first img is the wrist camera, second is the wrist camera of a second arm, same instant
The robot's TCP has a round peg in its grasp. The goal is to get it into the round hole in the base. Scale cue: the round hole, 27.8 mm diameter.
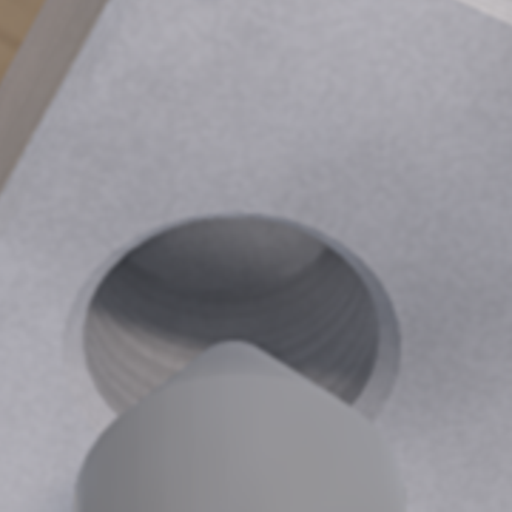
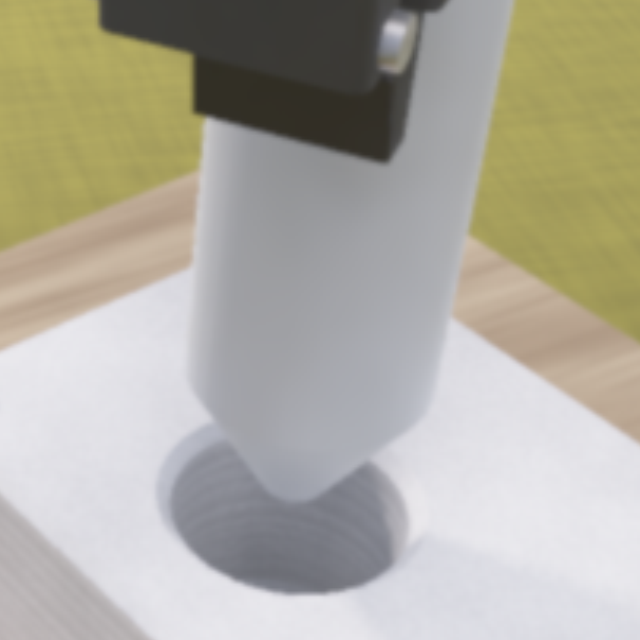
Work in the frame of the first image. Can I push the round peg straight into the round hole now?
Yes. It's lined up and straight, so slide it straight in.
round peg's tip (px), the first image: (233,372)
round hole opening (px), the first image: (231,353)
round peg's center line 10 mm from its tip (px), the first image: (236,451)
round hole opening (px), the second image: (290,498)
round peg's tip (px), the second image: (292,480)
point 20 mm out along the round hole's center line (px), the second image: (310,363)
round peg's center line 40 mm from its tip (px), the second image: (334,189)
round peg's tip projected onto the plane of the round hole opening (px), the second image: (290,498)
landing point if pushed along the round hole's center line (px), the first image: (232,353)
